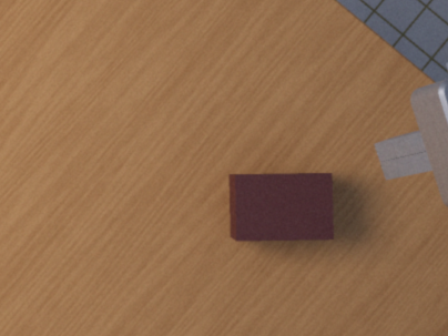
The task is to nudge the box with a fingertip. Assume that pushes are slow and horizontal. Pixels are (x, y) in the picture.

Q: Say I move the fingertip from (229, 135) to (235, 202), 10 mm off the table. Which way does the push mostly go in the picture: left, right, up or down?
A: down

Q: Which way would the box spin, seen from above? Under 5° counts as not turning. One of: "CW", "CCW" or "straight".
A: CCW
